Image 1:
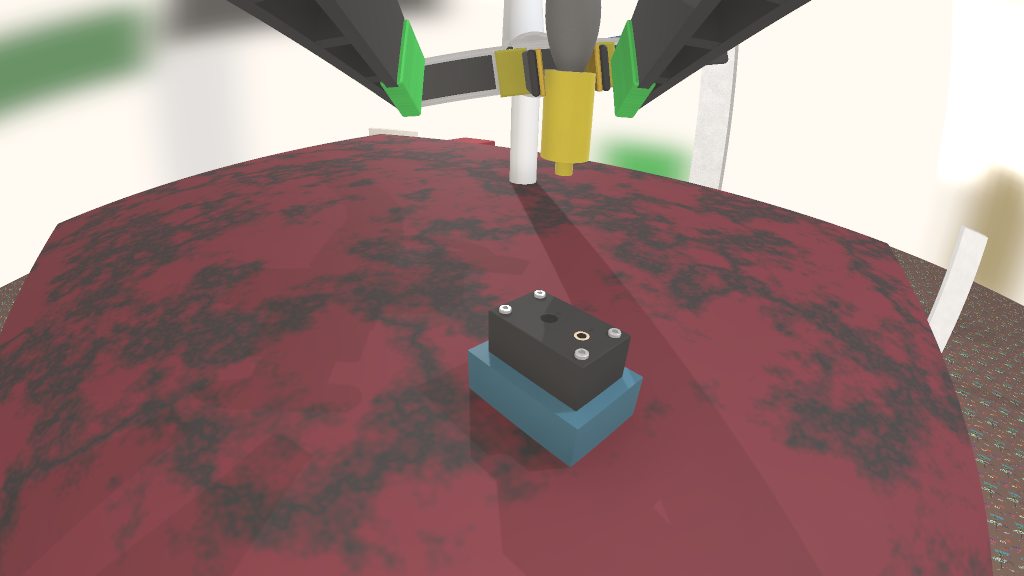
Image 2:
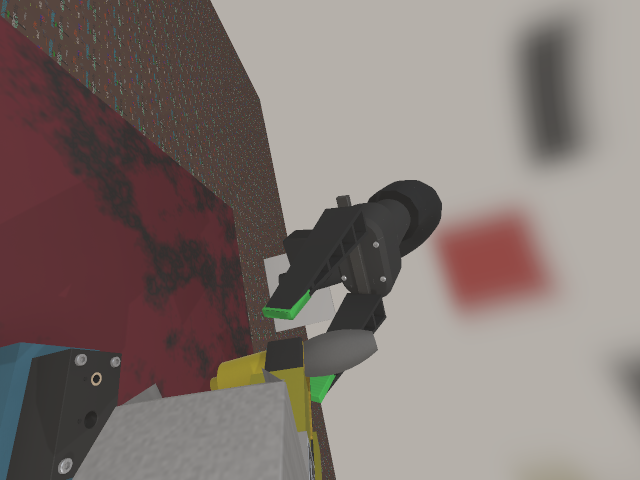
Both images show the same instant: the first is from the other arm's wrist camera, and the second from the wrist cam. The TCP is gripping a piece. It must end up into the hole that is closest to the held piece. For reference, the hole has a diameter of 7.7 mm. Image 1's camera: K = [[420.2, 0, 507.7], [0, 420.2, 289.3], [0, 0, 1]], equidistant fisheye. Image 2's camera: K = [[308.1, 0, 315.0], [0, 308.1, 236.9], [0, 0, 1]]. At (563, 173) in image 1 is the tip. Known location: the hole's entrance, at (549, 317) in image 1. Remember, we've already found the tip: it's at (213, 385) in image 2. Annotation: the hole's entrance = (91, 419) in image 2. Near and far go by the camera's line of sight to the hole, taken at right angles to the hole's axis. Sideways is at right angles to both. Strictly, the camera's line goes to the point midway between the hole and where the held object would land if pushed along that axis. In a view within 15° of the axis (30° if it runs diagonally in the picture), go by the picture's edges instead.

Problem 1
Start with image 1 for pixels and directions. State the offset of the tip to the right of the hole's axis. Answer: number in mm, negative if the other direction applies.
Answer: 2

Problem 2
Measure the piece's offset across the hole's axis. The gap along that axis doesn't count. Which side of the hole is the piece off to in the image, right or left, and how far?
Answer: Right, 2 mm

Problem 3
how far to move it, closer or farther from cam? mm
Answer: farther, 4 mm

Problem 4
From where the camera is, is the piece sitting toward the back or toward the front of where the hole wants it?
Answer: front

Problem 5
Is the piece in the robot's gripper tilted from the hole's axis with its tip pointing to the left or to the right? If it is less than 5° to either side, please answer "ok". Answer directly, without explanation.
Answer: ok

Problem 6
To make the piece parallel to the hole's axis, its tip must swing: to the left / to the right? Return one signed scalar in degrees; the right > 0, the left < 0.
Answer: 1

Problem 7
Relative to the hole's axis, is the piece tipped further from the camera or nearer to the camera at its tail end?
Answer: Nearer

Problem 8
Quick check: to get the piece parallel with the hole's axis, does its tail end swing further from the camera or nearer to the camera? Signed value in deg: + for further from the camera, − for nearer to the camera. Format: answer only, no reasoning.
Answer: 4
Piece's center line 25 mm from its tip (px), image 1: (567, 109)
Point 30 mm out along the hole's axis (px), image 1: (553, 257)
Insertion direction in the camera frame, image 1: [-0.02, 0.88, 0.47]
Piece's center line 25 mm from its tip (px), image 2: (260, 372)
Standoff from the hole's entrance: 67 mm
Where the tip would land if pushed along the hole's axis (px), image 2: (95, 411)
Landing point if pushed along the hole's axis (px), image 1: (552, 322)

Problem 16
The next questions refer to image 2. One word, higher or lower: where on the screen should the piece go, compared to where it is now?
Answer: lower

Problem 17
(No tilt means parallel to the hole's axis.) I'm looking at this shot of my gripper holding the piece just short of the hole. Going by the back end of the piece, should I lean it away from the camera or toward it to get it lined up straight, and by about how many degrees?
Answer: Toward the camera, 3°

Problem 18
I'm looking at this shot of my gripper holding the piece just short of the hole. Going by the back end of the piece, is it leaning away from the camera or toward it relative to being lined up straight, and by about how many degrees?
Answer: Away from the camera, 3°
